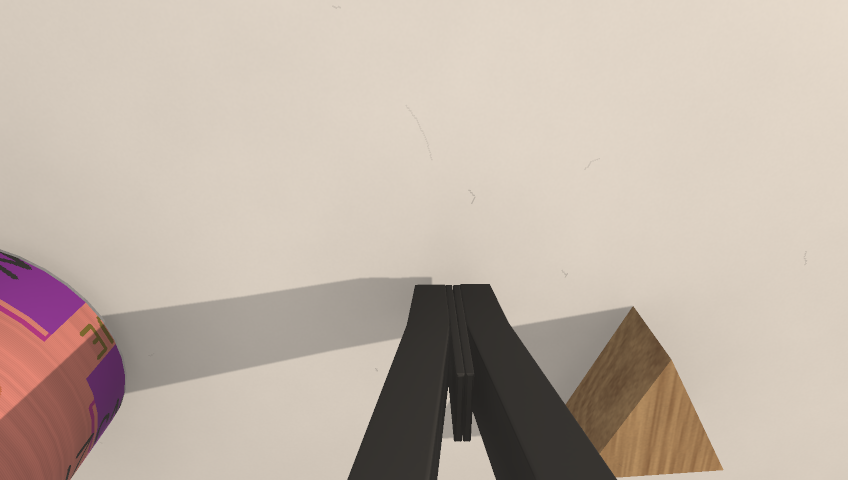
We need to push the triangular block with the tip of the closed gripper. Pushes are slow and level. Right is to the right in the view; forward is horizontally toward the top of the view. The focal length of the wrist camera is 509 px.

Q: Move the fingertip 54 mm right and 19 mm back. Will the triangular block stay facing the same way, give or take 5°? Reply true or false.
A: false

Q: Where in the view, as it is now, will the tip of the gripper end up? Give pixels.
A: (639, 367)

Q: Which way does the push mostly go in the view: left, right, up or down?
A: right

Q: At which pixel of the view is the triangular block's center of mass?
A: (639, 407)

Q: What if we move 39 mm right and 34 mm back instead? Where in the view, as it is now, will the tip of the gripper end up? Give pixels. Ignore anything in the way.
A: (579, 408)

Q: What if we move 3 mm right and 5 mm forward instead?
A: (463, 299)
